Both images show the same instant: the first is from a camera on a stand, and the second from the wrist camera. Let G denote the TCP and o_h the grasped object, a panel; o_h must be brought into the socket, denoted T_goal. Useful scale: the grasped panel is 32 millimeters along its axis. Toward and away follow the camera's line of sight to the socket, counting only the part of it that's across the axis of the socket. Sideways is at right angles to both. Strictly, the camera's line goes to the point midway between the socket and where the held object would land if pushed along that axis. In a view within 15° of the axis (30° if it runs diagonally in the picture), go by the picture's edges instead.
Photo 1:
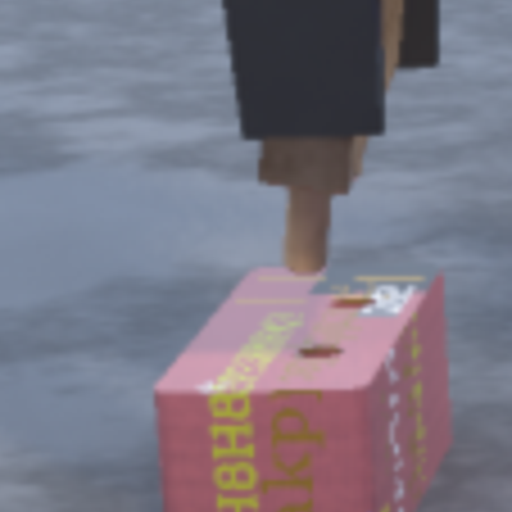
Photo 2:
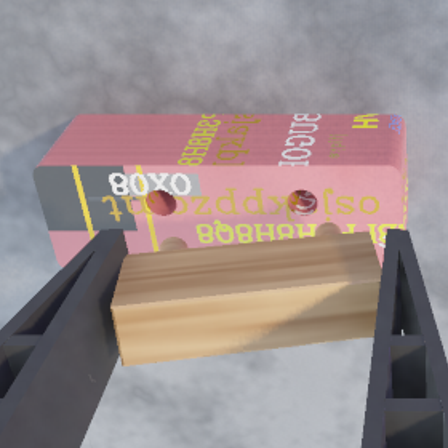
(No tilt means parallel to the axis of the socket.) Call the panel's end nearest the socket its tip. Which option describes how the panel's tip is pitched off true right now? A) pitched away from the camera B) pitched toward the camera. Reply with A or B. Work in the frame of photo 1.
A
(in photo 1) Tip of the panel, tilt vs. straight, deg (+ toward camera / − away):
-13.4°
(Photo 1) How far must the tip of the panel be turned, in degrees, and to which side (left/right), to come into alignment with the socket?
7.4 degrees, right
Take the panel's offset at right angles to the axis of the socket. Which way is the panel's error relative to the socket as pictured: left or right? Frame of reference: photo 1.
Left
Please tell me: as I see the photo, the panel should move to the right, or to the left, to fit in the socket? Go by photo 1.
To the right
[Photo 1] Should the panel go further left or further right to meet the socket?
right
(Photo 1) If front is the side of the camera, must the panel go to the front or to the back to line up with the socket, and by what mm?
To the back, 6.6 mm.
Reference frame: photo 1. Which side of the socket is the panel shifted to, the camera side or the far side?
The camera side, 6.6 mm.
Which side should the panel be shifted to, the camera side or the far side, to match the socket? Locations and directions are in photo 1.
The far side, 6.6 mm.
